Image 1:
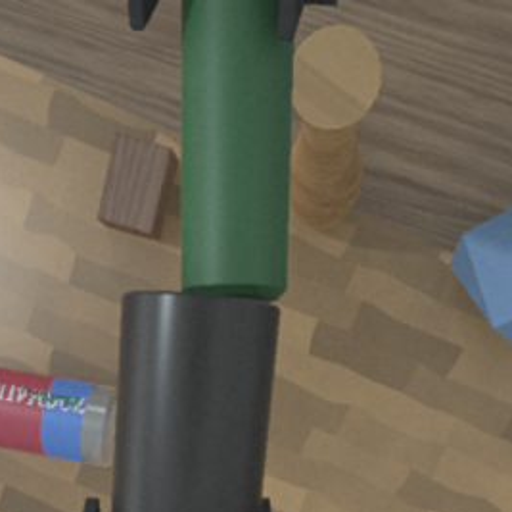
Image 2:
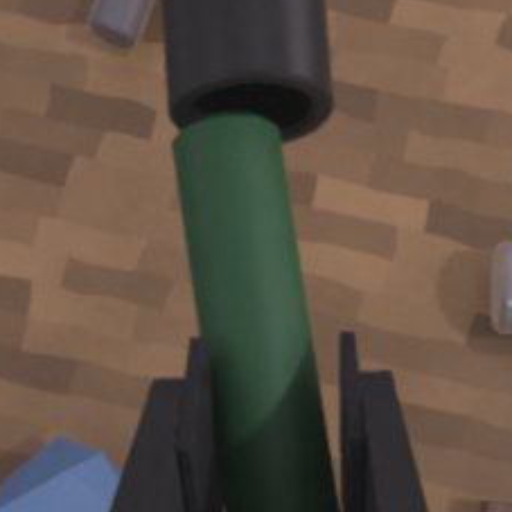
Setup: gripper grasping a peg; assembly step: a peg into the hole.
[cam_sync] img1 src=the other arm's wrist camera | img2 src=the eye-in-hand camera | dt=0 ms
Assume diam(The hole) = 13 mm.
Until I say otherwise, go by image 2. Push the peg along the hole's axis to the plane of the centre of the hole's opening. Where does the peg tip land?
x=224, y=127

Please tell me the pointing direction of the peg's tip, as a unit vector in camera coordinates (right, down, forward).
[-0.16, -0.98, 0.09]

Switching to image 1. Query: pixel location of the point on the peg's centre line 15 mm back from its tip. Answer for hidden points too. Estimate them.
x=236, y=155

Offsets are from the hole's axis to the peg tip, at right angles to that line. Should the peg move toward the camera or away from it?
toward

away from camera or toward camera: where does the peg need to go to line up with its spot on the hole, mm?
toward camera, 2.0 mm

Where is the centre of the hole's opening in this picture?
x=201, y=300

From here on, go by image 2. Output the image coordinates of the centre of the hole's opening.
x=252, y=114

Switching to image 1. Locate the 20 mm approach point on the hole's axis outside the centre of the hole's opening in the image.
x=216, y=101

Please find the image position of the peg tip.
x=234, y=299

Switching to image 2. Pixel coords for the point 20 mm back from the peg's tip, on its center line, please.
x=251, y=306

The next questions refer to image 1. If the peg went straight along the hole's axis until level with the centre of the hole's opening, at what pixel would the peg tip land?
x=233, y=304

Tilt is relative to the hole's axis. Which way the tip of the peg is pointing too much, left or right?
It points too much to the right.

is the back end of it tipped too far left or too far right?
left

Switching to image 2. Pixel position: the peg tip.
x=224, y=132

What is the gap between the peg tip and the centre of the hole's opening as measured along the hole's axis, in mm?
0.5

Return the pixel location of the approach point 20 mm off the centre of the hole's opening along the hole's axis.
x=265, y=294

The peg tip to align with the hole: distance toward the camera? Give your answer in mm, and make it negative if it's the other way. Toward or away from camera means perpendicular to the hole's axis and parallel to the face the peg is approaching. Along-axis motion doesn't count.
+2.8

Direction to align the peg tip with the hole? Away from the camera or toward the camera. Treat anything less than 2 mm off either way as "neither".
toward
